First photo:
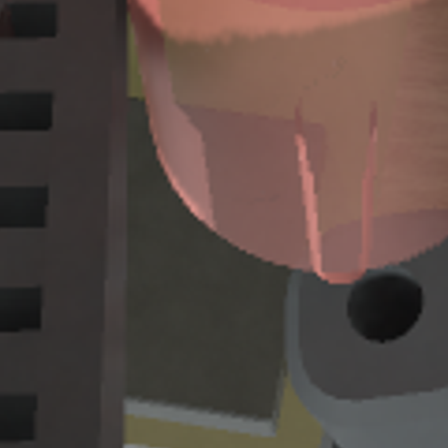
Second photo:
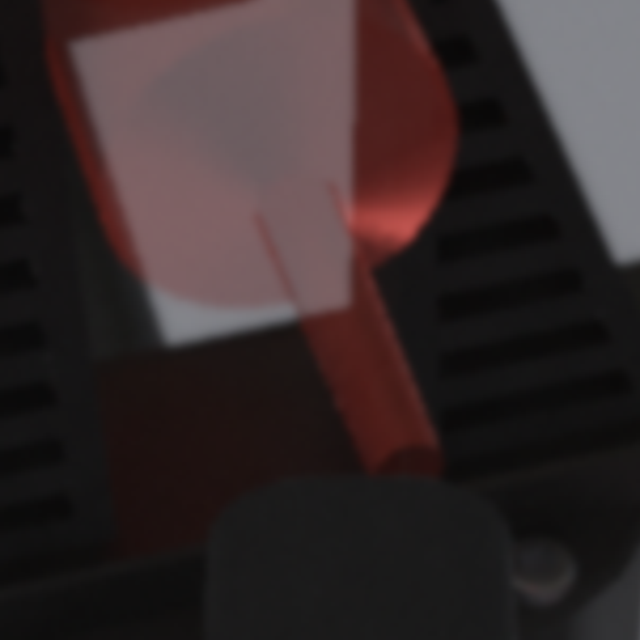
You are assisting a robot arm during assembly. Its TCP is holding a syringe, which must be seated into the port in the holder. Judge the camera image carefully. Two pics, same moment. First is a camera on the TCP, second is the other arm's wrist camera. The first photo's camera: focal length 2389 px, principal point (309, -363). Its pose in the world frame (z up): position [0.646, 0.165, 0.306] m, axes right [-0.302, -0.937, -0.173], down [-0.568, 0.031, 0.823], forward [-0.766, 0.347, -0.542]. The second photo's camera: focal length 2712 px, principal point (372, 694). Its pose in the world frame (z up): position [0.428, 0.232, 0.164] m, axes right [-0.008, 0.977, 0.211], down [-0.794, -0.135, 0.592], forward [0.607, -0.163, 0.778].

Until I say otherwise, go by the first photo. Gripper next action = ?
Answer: Swing the syringe's back end 16.0 degrees left, pivoting on its tip. Shift the syringe 2 mm right and 2 mm down in the image. Then guide it straight in.
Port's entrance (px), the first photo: (385, 303)
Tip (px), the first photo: (340, 255)
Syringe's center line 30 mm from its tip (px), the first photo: (333, 30)
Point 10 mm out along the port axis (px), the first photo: (336, 238)
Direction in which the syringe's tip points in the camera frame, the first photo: [0.02, 0.58, 0.81]
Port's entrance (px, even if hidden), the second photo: (369, 545)
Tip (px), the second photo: (408, 471)
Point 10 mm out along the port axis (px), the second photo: (367, 390)
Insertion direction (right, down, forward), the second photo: [0.01, 0.81, -0.59]
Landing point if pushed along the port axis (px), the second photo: (409, 515)
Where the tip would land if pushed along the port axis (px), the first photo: (353, 273)
